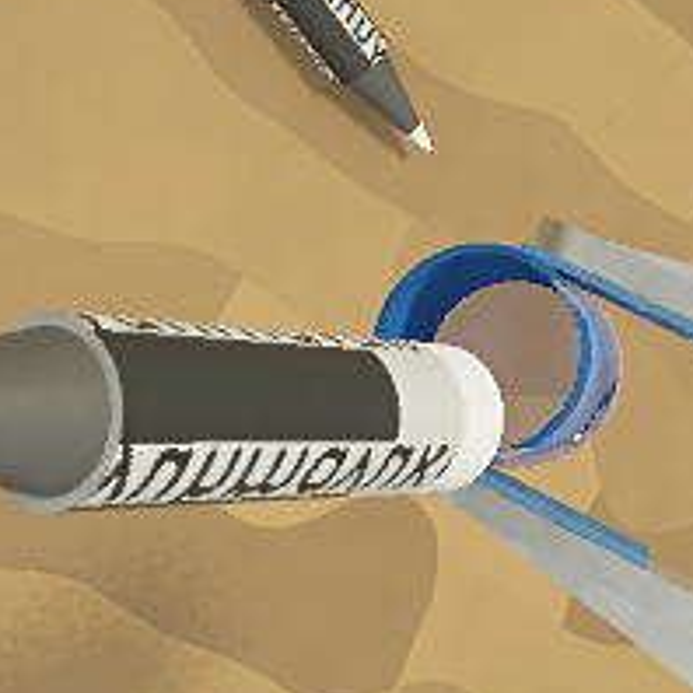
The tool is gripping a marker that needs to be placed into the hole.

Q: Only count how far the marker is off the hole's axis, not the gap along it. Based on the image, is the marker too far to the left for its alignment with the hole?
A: Yes

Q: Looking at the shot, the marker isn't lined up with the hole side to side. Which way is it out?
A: Left

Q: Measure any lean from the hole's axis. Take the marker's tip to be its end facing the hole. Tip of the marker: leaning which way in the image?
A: Right

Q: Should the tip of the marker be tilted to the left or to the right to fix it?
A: The tip should be tilted to the left.

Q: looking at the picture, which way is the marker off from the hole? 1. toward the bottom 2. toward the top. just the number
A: 1

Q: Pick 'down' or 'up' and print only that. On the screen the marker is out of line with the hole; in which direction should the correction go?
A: up

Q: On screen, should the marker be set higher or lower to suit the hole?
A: higher
